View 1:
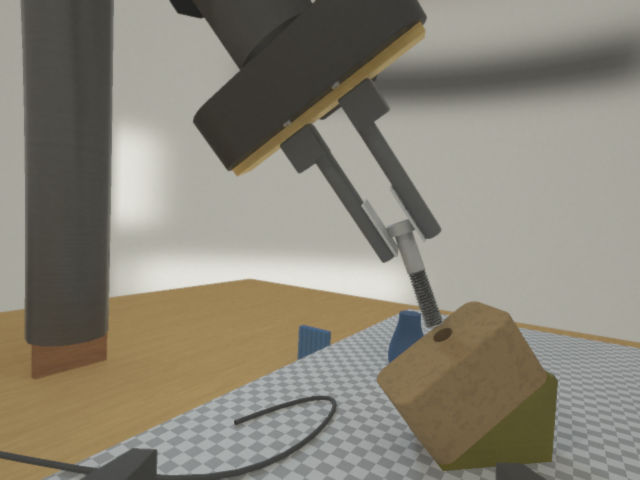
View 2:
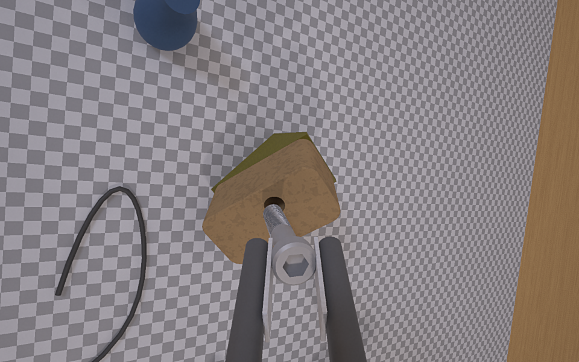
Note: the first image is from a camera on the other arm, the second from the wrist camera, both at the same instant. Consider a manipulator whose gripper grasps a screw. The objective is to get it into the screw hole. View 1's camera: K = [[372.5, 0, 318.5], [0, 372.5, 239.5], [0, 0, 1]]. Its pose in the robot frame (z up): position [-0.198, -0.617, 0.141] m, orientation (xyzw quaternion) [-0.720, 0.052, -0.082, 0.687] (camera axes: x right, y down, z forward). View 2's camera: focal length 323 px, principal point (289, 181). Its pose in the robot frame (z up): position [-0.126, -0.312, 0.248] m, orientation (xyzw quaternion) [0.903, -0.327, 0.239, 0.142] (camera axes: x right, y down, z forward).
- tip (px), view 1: (434, 324)
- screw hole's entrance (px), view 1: (442, 334)
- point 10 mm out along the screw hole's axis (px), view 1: (434, 322)
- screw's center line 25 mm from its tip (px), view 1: (421, 287)
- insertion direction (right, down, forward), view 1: [0.57, 0.81, 0.15]
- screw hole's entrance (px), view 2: (274, 205)
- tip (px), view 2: (272, 213)
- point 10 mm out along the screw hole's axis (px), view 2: (273, 214)
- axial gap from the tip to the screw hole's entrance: 9 mm
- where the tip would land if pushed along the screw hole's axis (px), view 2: (273, 205)
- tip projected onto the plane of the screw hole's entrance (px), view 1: (441, 335)
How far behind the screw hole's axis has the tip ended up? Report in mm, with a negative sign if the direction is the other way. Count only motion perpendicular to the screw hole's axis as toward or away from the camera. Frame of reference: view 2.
0
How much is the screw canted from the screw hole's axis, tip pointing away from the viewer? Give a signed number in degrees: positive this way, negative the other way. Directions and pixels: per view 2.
+18
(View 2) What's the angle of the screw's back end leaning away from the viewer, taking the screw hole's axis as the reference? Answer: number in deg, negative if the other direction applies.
-18
